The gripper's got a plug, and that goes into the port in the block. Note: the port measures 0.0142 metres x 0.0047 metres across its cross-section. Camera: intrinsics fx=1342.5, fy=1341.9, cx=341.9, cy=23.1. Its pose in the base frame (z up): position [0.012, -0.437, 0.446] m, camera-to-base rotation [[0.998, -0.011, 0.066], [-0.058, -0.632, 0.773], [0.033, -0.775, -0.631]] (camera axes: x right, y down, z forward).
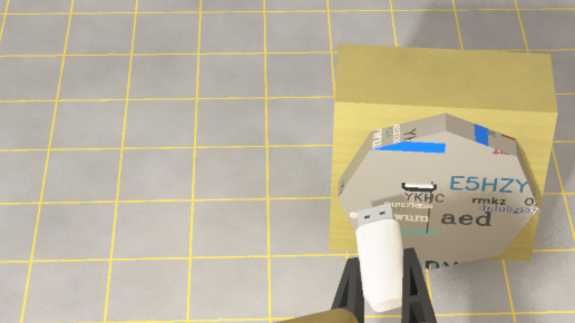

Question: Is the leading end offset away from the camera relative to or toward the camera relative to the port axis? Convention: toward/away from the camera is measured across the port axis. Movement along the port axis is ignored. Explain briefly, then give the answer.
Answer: Leading end at (375, 209), port at (419, 187)
Gap along the axis ≈ 14.7 mm
Pushed straight in, it lands at (375, 183)
Its miss has a component of 4.1 px toward the camera
Scale that way ≈ 1.73 px/mm
Offset = 4.1 / 1.73 = 2.4 mm
Answer: Toward
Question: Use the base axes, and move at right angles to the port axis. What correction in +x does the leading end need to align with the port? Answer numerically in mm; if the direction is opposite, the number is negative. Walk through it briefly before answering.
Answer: Move right ≈ 17.6 mm, along [0.99, -0.09, 0.05]
Move away from the camera ≈ 2.4 mm, along [0.05, -0.01, -1.00]
x: 17.6 × 0.99 + 2.4 × 0.05 = 17.5 mm
Answer: 17.5
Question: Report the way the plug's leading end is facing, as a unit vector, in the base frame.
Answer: [-0.04, 1.00, 0.07]
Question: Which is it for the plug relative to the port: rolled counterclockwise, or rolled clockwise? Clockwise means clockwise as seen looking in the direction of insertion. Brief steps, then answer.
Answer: Across its leading end, its midline runs from (358, 214) to (392, 205)
Matched to the port, that would run from (357, 210) to (392, 209)
So it's rolled about 19° counterclockwise
Answer: Counterclockwise
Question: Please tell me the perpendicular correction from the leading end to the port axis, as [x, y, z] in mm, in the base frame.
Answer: [17.6, -1.7, -1.4]
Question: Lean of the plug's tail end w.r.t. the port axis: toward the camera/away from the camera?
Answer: Away
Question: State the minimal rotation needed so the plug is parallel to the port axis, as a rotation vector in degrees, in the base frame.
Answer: [-4, 0, -8]
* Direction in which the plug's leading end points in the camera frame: [-0.09, -0.69, 0.72]
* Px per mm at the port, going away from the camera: 1.7
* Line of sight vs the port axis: 46°
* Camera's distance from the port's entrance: 54.7 cm
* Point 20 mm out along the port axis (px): (419, 224)
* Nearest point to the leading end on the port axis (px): (419, 214)
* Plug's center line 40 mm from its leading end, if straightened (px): (373, 289)
